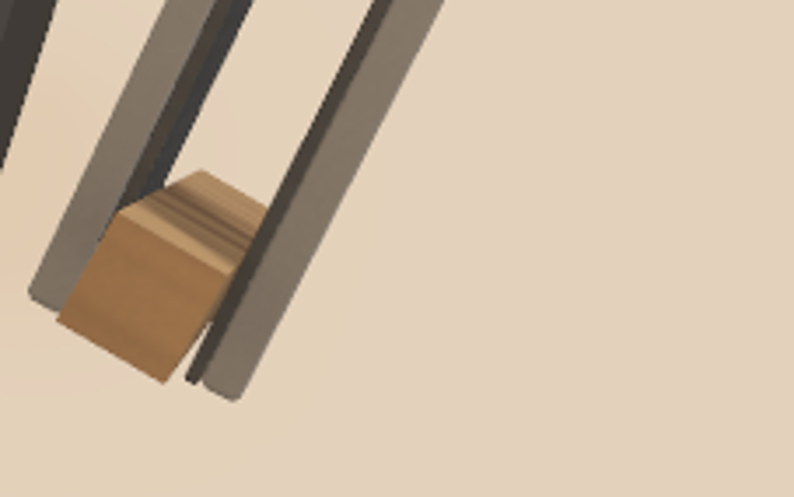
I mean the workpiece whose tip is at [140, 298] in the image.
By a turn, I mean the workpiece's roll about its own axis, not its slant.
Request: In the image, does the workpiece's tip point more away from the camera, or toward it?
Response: toward
